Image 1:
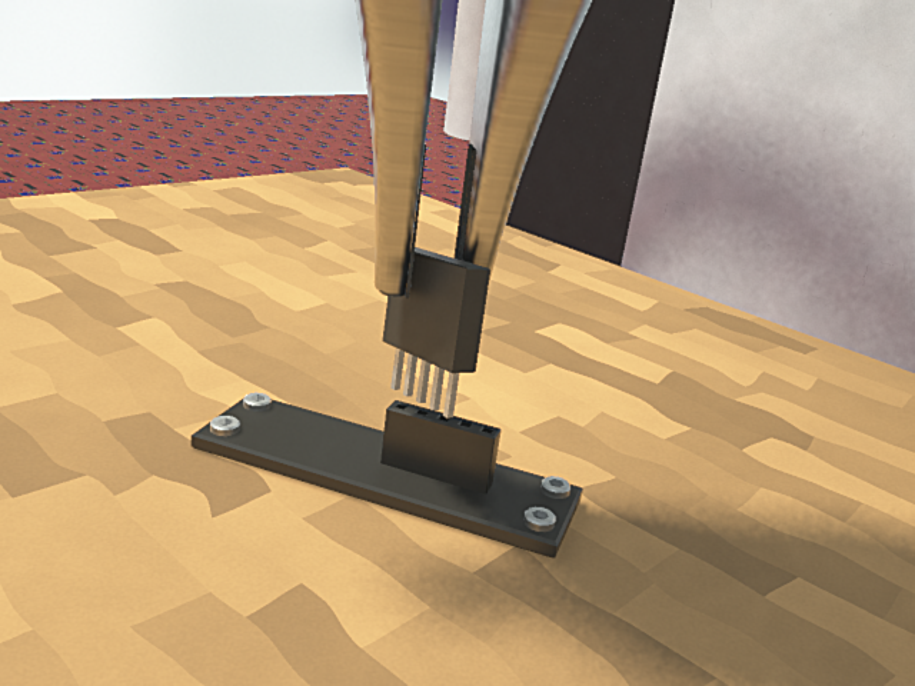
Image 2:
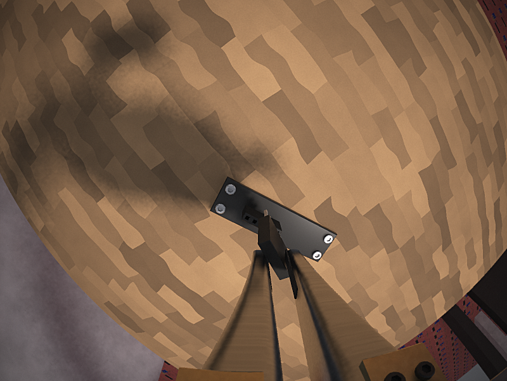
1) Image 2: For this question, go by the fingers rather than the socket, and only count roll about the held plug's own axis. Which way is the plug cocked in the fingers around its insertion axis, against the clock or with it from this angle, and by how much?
Against the clock, 26.2°
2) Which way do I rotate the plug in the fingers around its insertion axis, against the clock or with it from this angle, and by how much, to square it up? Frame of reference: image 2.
With the clock, 26.2°
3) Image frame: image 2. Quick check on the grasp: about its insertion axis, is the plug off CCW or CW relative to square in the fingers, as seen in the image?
CCW
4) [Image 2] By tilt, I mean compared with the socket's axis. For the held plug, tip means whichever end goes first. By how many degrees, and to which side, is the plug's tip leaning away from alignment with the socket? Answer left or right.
4.5 degrees, right
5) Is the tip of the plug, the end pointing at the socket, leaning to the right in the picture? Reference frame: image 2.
Yes
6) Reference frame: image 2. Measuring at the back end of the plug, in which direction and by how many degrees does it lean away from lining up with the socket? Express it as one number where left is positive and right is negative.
+4.5°
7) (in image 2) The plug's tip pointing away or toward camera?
toward
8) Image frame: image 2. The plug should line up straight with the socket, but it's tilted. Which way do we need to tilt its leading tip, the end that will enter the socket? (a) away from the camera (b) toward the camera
a
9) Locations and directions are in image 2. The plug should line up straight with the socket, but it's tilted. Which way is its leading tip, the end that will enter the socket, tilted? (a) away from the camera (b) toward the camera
b
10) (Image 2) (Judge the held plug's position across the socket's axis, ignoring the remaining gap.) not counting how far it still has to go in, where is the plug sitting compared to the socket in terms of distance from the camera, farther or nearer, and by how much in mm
nearer, 2 mm
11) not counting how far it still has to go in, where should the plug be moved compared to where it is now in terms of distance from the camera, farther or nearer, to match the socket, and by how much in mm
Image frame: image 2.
farther, 2 mm
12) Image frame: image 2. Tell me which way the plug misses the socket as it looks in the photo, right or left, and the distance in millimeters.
Right, 6 millimeters
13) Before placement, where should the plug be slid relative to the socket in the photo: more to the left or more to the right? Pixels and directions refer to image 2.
It should be slid more to the left.
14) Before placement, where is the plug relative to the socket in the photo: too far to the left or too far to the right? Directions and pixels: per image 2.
It's too far to the right.
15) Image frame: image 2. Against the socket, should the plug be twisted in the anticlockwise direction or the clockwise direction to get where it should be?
anticlockwise
